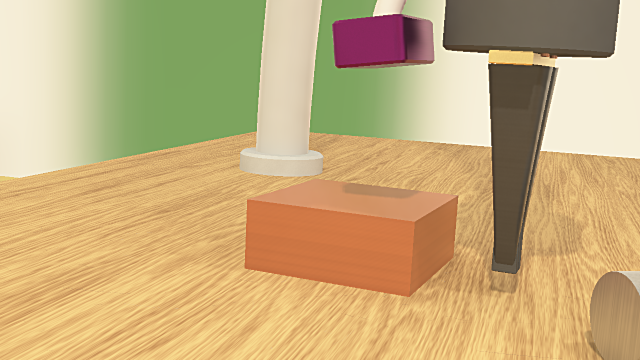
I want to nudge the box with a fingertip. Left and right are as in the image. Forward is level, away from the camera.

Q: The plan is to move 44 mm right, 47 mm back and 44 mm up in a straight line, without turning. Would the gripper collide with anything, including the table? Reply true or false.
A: false
